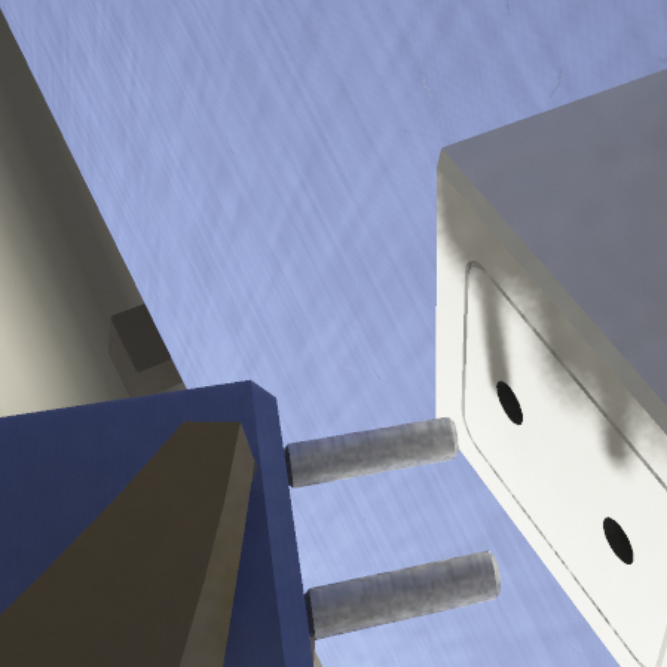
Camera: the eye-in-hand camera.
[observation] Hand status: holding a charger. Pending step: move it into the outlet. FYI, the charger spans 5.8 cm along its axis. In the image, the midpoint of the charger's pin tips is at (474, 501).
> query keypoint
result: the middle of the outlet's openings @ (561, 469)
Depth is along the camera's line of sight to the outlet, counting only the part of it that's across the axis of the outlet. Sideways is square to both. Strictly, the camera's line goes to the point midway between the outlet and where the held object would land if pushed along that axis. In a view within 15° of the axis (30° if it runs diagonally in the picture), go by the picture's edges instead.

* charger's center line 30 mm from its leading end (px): (132, 568)
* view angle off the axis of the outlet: 69.0°
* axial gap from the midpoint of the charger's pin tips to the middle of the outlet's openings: 8 mm
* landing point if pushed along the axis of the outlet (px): (544, 464)
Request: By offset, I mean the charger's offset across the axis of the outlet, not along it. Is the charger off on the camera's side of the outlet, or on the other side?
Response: the other side
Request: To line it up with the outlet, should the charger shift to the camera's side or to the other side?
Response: the camera's side
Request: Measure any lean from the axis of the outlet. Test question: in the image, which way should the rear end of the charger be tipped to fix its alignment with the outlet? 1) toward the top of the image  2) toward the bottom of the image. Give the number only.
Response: 2
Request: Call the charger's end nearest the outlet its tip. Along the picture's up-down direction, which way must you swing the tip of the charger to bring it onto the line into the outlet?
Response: Upward
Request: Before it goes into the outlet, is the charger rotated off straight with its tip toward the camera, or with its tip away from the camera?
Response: It's rotated with its tip toward the camera.
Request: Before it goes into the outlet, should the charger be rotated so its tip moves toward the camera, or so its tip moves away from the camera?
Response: It should be rotated so its tip moves away from the camera.
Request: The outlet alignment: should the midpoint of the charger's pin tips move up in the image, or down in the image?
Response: down
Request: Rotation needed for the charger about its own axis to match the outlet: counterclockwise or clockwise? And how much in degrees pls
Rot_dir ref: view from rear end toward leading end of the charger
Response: clockwise, 12.5°
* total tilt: 19.3°
